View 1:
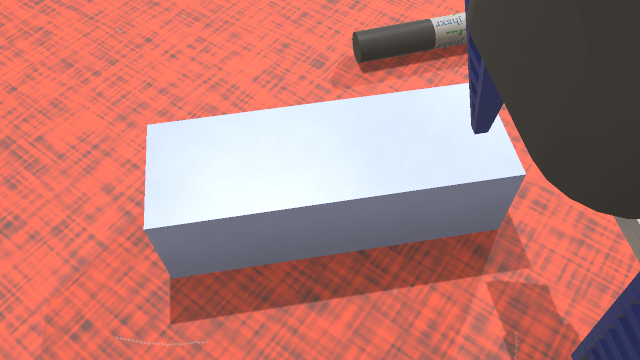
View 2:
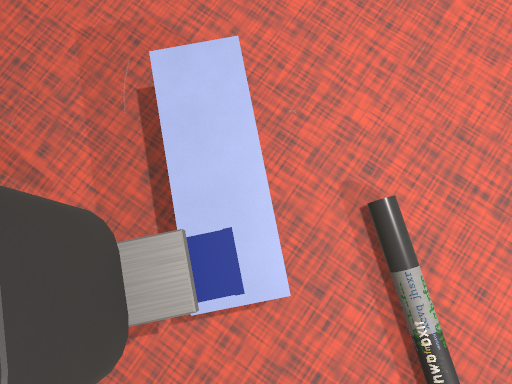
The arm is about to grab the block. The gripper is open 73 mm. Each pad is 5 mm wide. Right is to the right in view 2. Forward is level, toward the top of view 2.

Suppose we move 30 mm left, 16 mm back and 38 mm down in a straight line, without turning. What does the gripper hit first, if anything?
Nothing
